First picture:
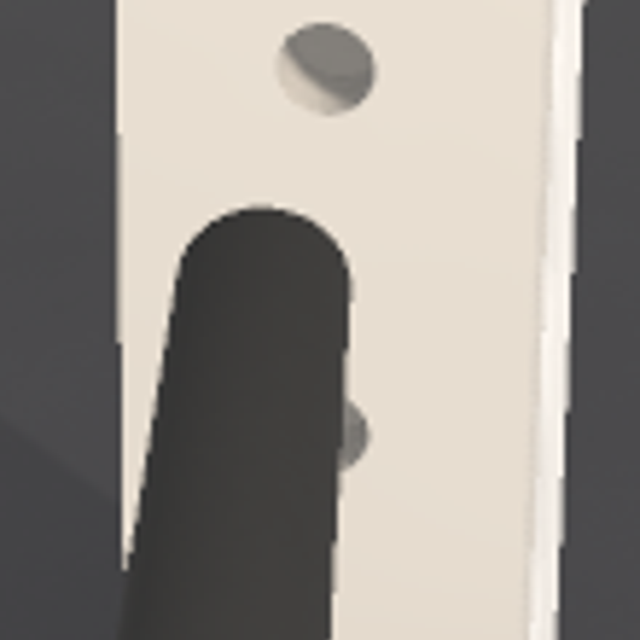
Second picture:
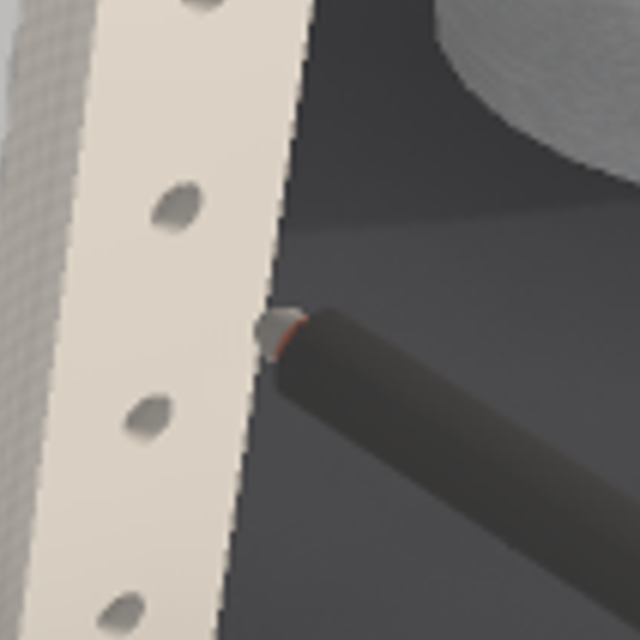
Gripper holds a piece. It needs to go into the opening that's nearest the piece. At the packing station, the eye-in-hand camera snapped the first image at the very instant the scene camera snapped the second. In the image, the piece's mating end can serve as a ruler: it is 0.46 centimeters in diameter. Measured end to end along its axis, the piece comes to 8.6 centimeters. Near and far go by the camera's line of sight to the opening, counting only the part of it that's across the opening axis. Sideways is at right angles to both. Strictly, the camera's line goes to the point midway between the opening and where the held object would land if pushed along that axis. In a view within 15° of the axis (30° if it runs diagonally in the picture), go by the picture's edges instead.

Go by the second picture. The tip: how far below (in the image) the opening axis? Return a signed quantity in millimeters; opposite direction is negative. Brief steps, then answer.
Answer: Tip at (266, 324), opening at (177, 210)
Gap along the axis ≈ 13.0 mm
Pushed straight in, it lands at (164, 244)
Its miss has a component of 34.5 px toward the bottom of the picture
Scale that way ≈ 12.22 px/mm
Offset = 34.5 / 12.22 = 2.8 mm
Answer: 2.8
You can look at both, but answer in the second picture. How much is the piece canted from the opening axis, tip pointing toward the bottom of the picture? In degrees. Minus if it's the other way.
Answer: 4
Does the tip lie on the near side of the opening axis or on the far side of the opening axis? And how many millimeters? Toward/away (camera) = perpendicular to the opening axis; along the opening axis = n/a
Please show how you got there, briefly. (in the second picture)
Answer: The second picture: tip at (266, 324), opening at (177, 210)
The first picture: tip at (269, 237), opening at (325, 69)
Let g be the gap along the axis, d the offset away from the second picture's camera, and s the offset downward in the second picture
s ≈ 2.8 mm
In the second picture it looks 11.3 mm out along the axis: 0.79 g + 0.61 d = 11.3
In the first picture it looks 0.2 mm across the axis (right is positive): 0.89 d - 0.46 s = 0.2
Solving: g = 13.0 mm, d = 1.7 mm
Answer: far side, 1.7 mm
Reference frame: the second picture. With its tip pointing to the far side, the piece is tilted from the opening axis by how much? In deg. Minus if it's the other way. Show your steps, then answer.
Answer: If it were straight, the piece would be seen about 54° from end-on
It's seen about 58° from end-on
Its tail end leans 58 - 54 = 4° to the far side, so its tip points to the near side
Answer: -4
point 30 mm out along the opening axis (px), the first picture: (223, 352)
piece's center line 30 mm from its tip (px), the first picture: (229, 588)
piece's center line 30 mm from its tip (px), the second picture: (555, 511)
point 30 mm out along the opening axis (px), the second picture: (421, 399)
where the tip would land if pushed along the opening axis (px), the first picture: (310, 123)
